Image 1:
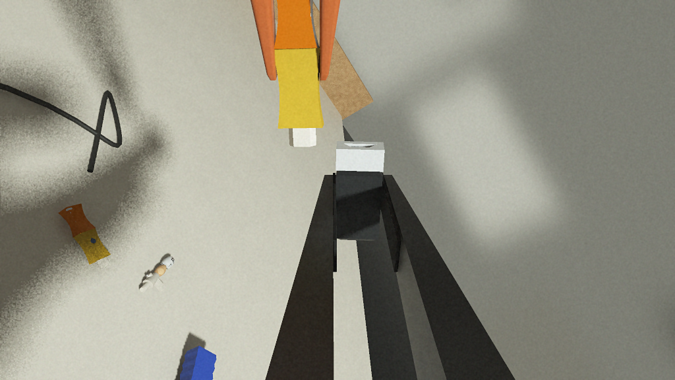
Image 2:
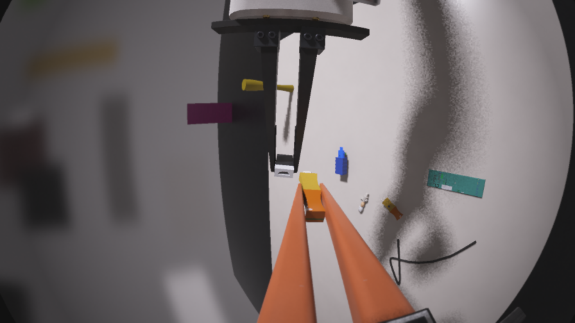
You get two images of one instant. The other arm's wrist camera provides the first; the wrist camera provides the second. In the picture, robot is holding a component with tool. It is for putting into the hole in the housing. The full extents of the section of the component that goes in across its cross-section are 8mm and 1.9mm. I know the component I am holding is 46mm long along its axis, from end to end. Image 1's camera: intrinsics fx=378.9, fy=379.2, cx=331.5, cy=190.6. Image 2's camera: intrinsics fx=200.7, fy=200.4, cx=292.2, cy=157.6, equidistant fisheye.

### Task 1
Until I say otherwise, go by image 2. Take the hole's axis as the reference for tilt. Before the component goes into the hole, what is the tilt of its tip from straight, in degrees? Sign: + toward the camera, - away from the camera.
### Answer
+8°
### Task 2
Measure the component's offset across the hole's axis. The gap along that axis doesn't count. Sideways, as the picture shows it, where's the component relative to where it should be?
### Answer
Too far right
